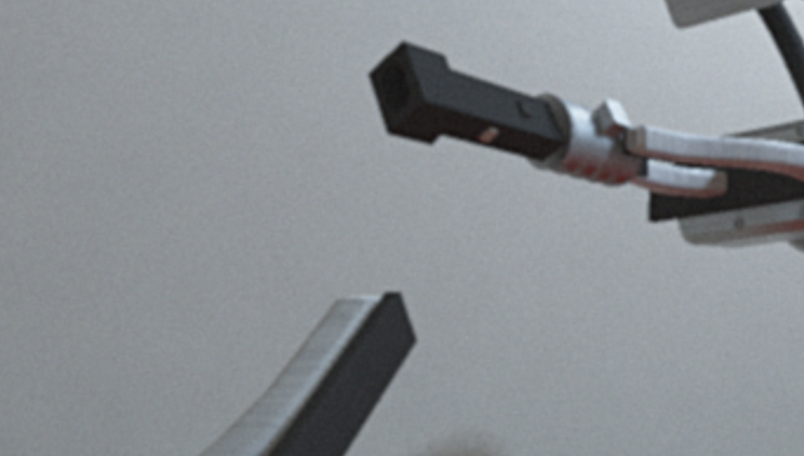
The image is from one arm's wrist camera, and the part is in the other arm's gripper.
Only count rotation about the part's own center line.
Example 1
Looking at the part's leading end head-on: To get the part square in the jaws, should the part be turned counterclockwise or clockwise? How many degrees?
31° clockwise

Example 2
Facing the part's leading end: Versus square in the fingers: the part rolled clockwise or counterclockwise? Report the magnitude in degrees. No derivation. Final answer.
31° counterclockwise

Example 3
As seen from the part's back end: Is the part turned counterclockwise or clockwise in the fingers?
Clockwise
